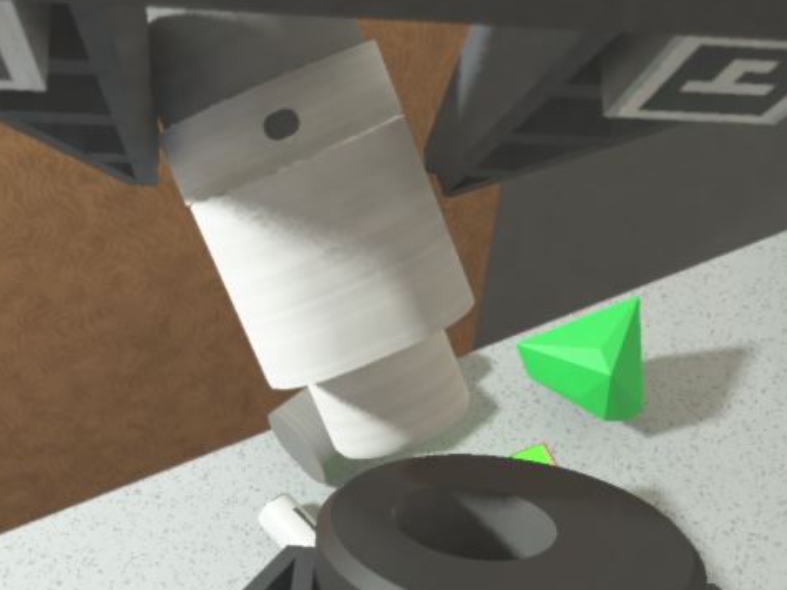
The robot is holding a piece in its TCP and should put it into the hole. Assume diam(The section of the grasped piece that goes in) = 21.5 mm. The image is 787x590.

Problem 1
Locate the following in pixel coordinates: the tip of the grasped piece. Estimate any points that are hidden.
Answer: (403, 424)
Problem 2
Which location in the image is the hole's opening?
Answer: (473, 520)
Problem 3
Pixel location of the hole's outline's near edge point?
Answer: (472, 559)
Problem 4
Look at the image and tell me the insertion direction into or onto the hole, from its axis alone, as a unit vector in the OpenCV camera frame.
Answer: [-0.05, 0.95, 0.31]
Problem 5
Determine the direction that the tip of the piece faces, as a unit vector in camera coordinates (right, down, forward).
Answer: [0.39, 0.89, 0.23]
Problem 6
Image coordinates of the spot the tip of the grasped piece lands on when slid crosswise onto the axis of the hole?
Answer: (480, 461)
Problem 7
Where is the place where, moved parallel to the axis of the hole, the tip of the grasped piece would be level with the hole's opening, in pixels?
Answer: (398, 479)
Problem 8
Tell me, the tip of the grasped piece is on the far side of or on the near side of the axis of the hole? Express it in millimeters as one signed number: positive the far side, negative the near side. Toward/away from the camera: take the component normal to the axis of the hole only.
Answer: +10.8
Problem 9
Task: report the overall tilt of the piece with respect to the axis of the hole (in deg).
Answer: 26
